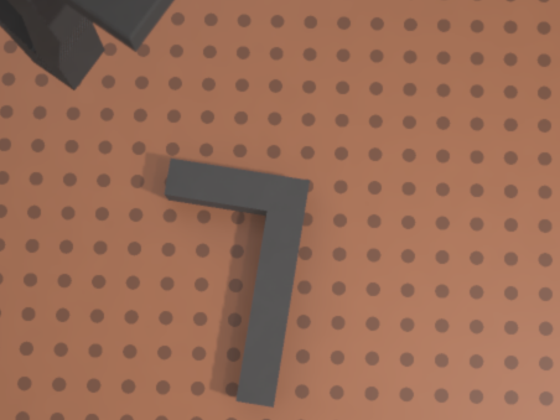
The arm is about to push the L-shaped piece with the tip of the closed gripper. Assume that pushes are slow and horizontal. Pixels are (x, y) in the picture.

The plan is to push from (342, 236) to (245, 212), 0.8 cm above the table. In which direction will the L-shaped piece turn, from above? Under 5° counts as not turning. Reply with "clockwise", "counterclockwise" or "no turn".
counterclockwise
